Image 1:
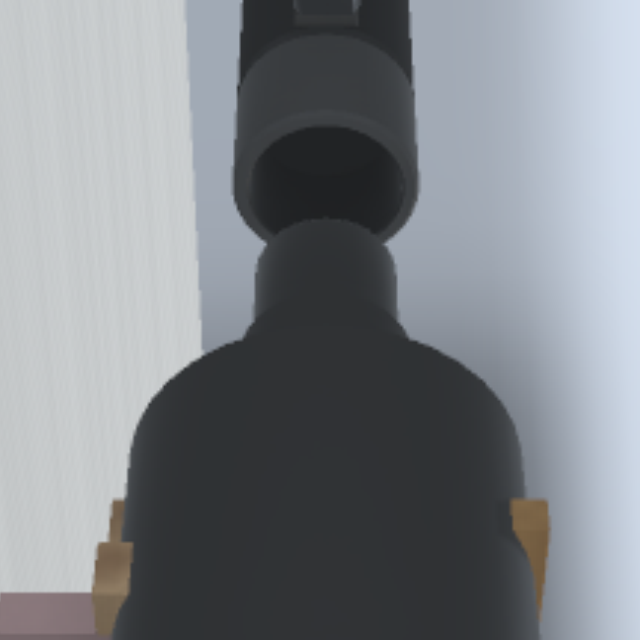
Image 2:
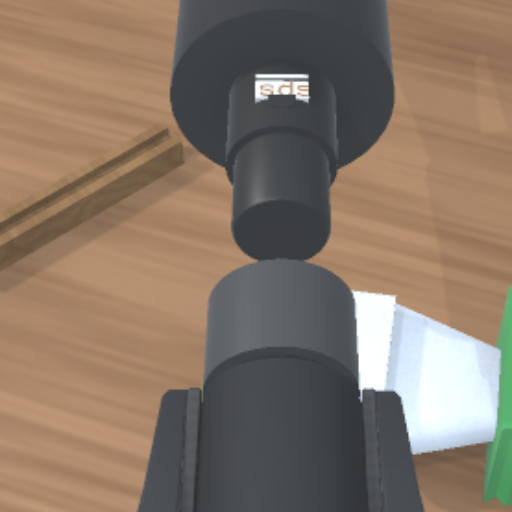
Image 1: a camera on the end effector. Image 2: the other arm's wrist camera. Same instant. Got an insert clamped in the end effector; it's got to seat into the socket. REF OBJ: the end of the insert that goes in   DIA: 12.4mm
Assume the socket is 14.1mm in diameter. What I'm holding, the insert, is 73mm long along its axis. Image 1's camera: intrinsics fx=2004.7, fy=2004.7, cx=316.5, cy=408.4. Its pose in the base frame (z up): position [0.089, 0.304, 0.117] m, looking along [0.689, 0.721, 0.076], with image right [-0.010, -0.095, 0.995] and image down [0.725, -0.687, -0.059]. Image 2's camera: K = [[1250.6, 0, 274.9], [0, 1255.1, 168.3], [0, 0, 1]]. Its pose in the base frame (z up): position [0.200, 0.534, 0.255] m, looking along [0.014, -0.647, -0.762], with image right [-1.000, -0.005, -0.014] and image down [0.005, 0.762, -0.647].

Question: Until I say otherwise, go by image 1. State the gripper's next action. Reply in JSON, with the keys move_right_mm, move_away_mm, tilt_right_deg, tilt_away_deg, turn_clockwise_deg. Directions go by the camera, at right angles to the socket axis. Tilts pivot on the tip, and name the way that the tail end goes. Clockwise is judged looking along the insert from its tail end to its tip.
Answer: {"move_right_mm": 0.0, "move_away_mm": -0.1, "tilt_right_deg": 0, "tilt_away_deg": 0, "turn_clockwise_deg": 0}
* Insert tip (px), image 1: (325, 271)
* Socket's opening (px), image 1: (325, 190)
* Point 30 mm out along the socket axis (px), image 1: (325, 415)
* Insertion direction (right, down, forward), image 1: [0.00, -0.69, 0.72]
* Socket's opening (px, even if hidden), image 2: (281, 306)
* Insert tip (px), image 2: (281, 233)
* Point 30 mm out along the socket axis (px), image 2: (282, 132)
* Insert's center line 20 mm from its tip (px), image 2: (282, 124)
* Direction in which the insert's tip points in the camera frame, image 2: [-0.01, 0.69, -0.72]
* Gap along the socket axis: 11.6 mm
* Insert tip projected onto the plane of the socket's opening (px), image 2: (280, 306)
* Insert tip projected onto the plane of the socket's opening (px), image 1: (325, 190)

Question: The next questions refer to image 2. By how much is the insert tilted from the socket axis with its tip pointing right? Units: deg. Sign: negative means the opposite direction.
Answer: 0

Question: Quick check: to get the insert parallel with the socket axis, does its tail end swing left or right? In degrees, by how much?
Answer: 0°
